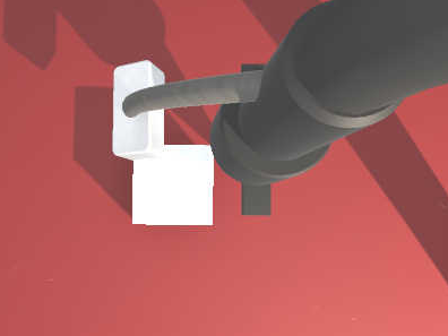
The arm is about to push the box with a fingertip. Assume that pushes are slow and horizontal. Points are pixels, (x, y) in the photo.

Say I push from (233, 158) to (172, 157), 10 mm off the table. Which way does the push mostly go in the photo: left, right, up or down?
left

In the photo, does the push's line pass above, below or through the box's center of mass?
Above it

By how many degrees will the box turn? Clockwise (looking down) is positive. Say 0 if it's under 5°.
-27
